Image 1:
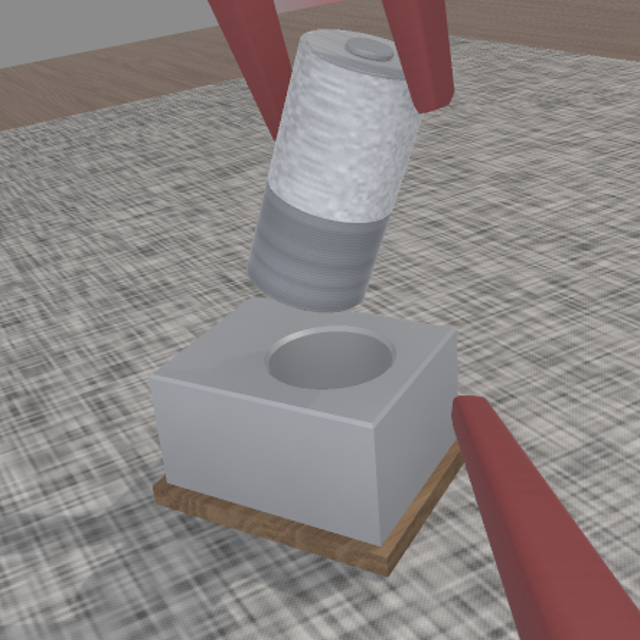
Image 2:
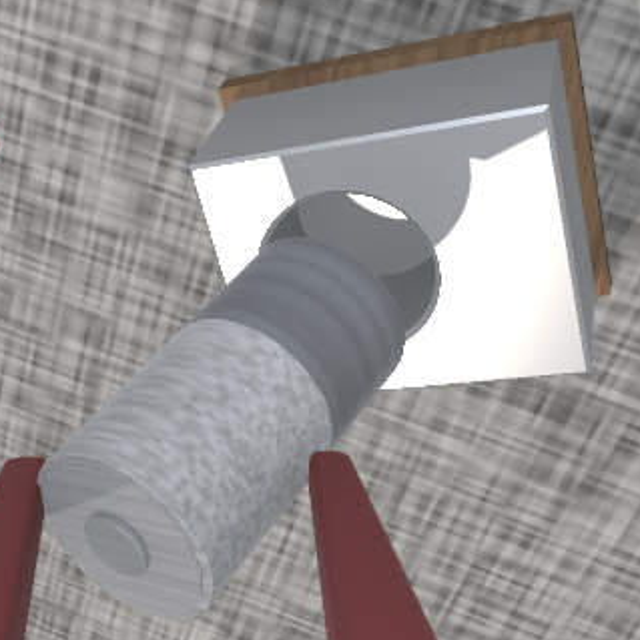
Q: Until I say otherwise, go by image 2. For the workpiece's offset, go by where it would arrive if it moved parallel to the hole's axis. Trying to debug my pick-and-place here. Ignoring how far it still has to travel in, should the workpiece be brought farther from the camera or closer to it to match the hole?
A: Farther

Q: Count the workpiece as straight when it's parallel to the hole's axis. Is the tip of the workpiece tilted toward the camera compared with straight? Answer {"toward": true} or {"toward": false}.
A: {"toward": true}

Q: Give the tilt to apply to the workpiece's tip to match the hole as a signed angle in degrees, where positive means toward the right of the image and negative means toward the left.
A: -15°
